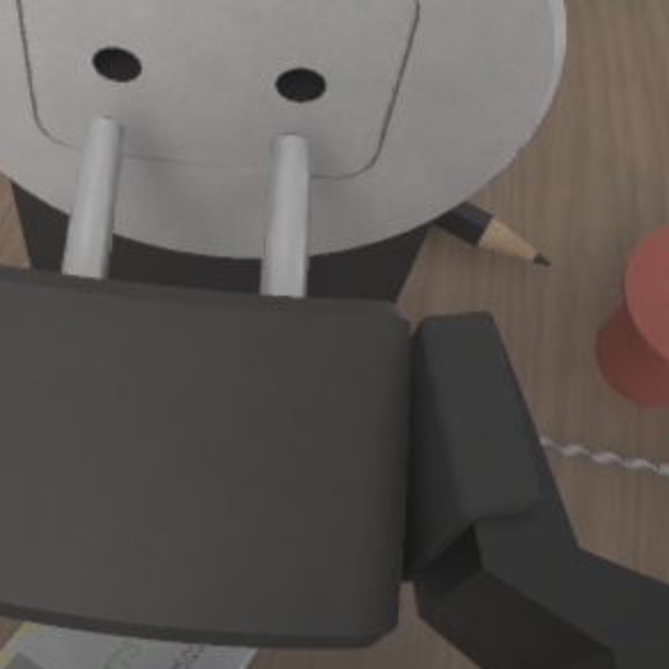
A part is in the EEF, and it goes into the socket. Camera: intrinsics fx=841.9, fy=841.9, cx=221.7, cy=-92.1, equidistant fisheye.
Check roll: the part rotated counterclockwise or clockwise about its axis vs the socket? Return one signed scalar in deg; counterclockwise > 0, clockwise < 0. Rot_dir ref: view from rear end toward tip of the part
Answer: 0
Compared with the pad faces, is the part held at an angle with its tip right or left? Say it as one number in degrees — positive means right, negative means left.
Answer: 6
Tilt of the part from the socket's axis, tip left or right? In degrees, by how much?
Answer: Left, 3 degrees
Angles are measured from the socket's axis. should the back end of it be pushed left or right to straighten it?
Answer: left
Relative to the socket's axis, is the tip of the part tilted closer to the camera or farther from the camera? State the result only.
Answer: Closer
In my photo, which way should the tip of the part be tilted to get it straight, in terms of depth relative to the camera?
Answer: Away from the camera
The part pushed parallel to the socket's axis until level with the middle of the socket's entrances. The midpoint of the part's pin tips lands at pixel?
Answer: (203, 101)
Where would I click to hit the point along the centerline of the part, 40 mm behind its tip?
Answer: (157, 529)
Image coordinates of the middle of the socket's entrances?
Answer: (208, 75)
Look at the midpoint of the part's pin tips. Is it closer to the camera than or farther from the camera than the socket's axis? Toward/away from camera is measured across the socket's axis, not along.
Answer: Farther
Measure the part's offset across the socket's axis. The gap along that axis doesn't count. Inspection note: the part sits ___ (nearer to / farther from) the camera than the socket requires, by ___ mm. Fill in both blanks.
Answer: Farther from, 4.0 mm
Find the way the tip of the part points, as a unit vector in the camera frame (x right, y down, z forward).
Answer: [0.08, -0.80, 0.60]
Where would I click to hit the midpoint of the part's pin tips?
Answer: (199, 131)
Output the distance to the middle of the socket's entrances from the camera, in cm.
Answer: 8.7 cm
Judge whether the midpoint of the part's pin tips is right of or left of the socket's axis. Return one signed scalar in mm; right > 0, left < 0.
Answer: 0.0
